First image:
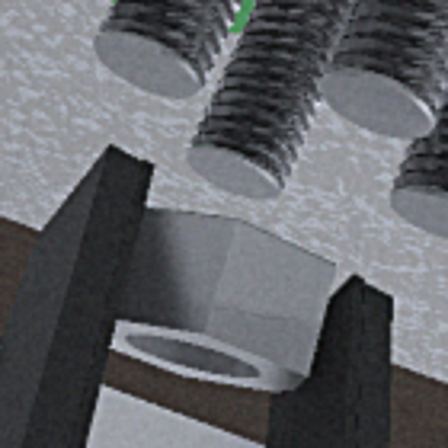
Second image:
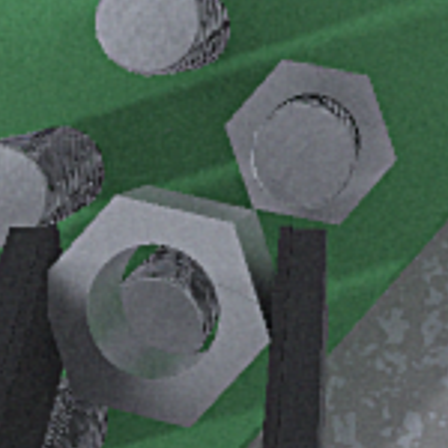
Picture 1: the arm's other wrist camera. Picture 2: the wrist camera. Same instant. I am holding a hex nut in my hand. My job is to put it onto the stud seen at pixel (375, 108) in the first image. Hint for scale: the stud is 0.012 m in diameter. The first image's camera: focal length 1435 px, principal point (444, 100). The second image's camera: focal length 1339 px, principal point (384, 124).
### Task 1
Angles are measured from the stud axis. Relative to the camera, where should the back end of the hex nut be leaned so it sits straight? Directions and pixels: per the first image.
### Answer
Toward the camera

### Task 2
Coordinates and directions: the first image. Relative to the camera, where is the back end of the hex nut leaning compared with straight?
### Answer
Away from the camera

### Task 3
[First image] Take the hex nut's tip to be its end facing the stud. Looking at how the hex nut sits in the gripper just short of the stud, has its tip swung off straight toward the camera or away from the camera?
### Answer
Its tip has swung 2.8° toward the camera.

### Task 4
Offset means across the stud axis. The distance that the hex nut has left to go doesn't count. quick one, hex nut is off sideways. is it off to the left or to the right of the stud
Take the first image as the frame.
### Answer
to the left

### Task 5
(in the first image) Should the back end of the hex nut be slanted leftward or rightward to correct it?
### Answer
It should be slanted leftward.

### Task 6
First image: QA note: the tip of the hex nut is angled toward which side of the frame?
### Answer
Left

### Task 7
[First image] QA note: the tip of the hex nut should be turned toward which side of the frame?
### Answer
Right

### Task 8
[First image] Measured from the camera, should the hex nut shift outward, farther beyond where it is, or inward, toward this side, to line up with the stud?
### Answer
Inward
